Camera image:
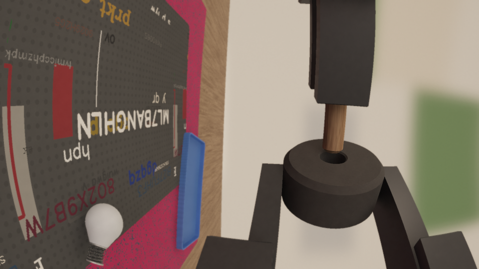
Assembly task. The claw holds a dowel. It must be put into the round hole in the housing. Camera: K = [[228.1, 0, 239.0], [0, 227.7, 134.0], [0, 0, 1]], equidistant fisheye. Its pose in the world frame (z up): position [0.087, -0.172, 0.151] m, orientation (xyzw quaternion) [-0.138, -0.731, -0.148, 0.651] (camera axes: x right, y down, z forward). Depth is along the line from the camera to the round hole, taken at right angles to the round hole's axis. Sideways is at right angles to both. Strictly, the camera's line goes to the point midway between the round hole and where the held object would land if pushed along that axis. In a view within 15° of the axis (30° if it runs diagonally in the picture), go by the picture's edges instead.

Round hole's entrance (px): (333, 156)
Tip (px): (332, 151)
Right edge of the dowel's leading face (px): (338, 152)
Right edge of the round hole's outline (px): (346, 158)
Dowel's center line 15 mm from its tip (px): (335, 116)
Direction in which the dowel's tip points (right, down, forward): [0.00, 0.97, 0.24]
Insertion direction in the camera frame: [0.05, 0.92, 0.39]
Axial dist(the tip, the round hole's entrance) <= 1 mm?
Yes
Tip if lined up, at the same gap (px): (333, 155)
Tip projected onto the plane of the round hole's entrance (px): (332, 152)
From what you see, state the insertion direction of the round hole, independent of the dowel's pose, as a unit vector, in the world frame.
[0.00, 1.00, 0.04]
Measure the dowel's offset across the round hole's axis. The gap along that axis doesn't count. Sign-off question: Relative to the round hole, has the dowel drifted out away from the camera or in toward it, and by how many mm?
Out away from the camera, 3 mm
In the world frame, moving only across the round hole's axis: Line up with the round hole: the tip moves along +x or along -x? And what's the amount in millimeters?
+x, 3 mm
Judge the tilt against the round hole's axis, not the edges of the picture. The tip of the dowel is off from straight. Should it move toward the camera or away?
away
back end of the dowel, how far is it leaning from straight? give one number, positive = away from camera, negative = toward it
+9.3°
